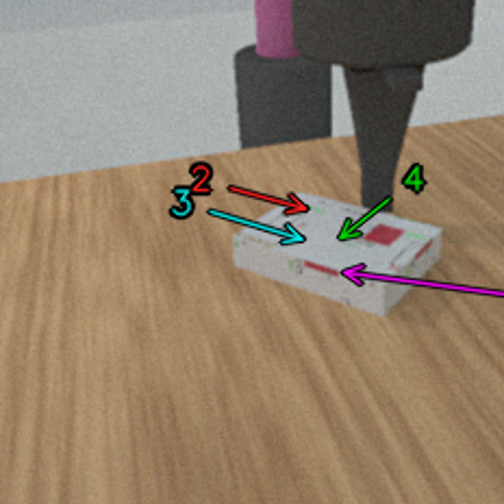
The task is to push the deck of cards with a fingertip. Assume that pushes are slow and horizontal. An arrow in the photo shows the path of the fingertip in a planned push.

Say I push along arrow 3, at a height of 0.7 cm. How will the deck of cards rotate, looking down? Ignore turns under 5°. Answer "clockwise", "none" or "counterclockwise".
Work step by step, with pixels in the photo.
The push goes from [210, 211] to [301, 239].
In the photo, it goes mostly right.
The center of mass is at [336, 247].
The push's line passes through the center of mass.
Pushing right, through the center of mass, slides it with almost no turn.
Answer: none
